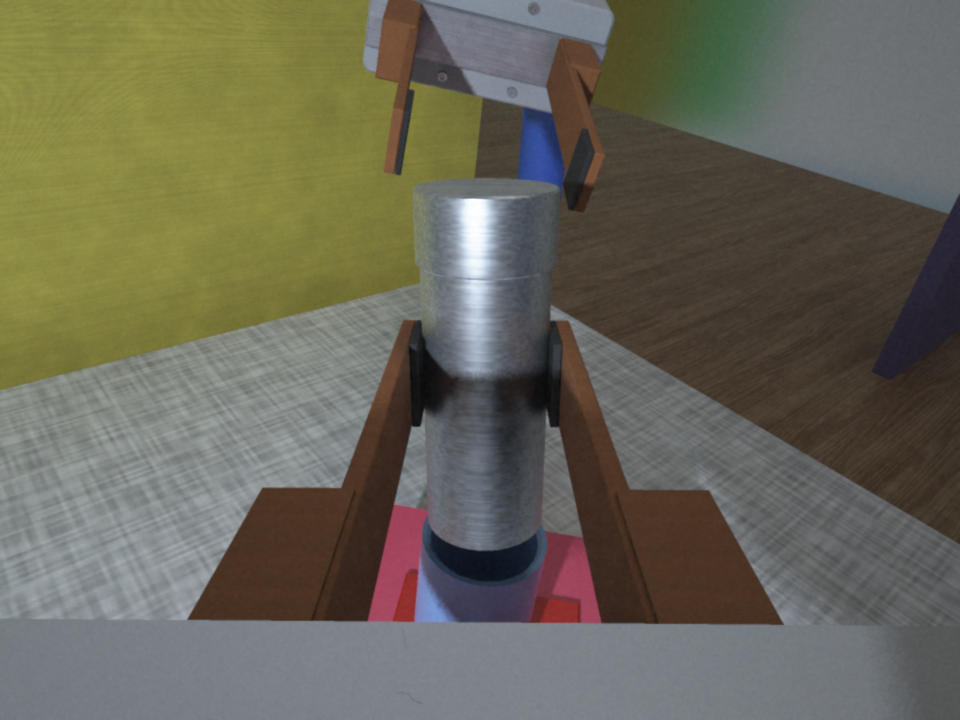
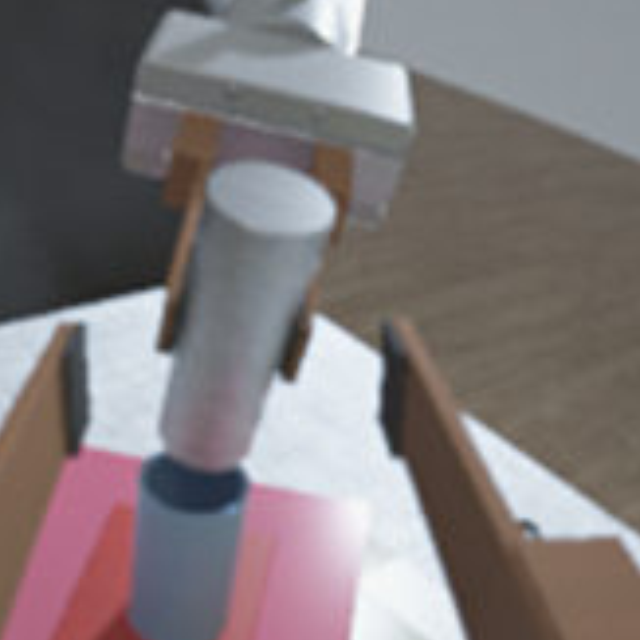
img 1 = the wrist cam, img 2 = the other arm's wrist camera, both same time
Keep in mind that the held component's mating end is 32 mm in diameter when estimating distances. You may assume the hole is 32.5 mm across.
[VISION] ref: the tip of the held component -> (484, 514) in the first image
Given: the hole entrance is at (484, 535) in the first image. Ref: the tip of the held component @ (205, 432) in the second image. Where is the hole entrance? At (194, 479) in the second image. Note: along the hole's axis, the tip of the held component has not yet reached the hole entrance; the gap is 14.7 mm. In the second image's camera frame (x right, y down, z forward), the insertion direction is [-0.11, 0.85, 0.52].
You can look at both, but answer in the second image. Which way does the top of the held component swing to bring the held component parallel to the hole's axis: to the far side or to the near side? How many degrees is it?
Far side, 10.7°
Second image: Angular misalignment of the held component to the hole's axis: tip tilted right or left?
Left
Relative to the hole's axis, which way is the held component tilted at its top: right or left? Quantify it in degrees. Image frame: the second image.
Right, 5.8°
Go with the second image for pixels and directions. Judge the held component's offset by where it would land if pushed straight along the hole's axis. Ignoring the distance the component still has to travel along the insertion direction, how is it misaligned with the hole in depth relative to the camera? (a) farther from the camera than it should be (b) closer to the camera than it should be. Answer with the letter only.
a
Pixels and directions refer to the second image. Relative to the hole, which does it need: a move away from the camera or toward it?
toward
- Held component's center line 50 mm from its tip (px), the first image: (485, 348)
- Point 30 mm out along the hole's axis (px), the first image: (496, 459)
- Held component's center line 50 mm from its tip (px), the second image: (238, 314)
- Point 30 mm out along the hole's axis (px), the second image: (203, 403)
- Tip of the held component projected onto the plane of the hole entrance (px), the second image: (201, 468)
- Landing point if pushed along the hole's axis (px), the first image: (479, 551)
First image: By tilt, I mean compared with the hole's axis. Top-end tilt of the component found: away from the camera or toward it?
The top end is tilted 9.9° away from the camera.
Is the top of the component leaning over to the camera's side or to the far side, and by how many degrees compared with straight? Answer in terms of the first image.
To the far side, 9.9 degrees.
